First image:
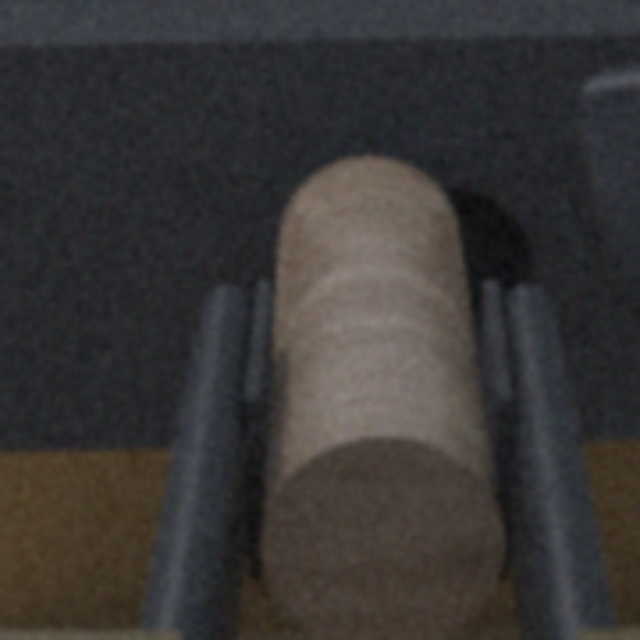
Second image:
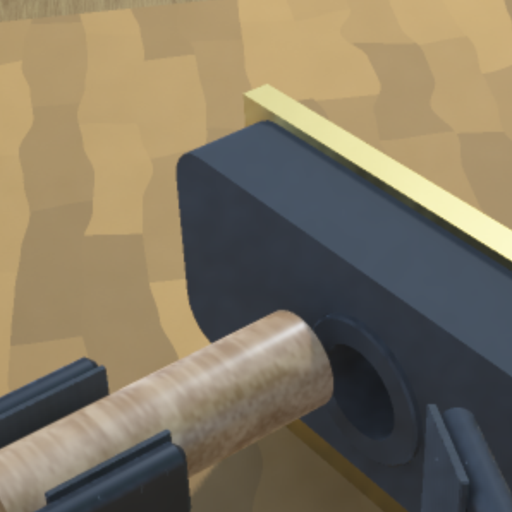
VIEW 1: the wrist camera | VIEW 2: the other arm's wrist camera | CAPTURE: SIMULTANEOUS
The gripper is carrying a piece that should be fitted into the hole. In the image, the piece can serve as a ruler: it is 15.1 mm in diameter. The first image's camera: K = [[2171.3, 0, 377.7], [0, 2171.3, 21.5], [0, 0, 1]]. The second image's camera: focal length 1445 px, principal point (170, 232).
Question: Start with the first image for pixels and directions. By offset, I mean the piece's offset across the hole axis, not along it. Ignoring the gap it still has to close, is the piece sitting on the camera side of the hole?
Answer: Yes

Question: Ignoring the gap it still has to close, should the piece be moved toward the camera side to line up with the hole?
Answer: No

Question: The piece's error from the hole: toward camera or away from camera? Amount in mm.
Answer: Toward camera, 5.3 mm.

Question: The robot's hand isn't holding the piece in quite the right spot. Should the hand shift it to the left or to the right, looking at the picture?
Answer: It should shift it to the right.

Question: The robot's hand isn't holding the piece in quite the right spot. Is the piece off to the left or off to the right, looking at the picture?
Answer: It's off to the left.
